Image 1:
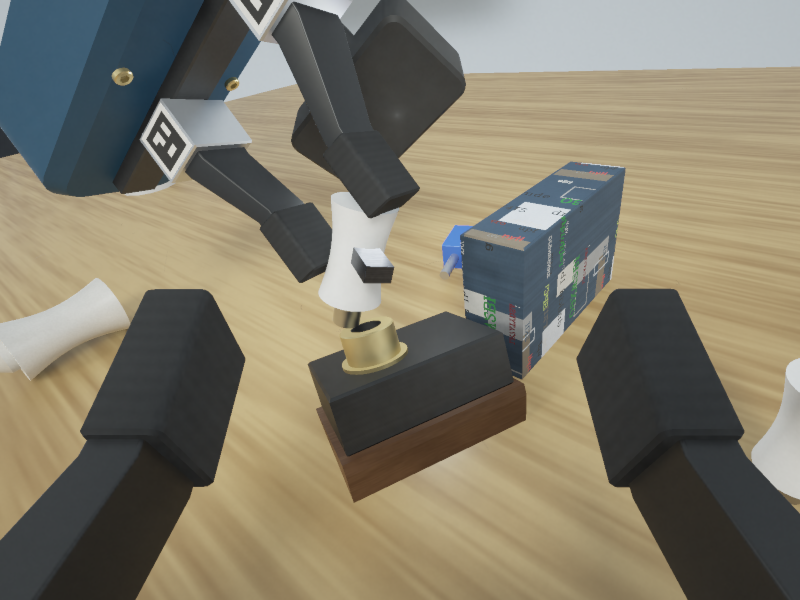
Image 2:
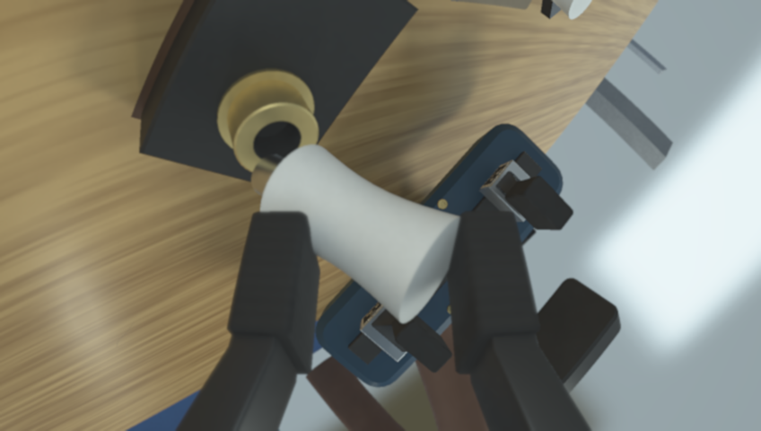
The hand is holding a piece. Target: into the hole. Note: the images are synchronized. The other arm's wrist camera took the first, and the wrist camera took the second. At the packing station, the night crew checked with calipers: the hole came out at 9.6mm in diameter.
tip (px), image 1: [346, 321]
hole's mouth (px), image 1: [365, 326]
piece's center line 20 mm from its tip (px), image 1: [355, 262]
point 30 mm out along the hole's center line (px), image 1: [337, 232]
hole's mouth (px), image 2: [277, 142]
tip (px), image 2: [266, 173]
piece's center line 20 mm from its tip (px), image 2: [344, 219]
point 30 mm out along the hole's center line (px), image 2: [328, 259]
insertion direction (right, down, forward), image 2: [-0.41, -0.70, 0.59]
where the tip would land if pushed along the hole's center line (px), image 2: [263, 162]
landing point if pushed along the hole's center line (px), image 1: [349, 332]

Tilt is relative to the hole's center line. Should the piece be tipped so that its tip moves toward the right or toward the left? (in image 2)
Its tip should move toward the right.

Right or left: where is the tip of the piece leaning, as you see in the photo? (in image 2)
left

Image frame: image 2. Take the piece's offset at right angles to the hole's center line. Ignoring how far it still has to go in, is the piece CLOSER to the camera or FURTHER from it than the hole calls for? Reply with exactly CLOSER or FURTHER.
FURTHER

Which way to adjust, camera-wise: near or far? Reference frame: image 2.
Near.

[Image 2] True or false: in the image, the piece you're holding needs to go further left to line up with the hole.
False

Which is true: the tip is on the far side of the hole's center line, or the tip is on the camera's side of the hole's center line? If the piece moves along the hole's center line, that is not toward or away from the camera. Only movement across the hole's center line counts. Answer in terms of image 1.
camera's side

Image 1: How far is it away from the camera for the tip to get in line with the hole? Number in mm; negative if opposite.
0.7
